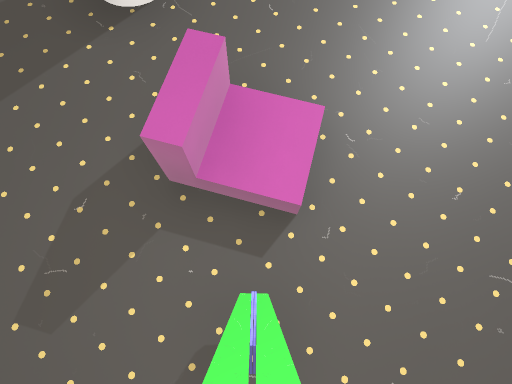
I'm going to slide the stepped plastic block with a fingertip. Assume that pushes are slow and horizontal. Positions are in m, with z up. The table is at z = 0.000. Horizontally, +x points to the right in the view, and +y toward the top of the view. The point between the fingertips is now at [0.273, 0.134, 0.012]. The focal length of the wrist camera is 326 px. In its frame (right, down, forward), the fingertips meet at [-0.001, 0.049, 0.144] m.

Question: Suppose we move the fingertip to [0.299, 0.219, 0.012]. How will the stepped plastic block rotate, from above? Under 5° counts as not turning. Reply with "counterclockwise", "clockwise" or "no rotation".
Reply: counterclockwise

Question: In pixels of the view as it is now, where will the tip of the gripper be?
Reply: [304, 133]
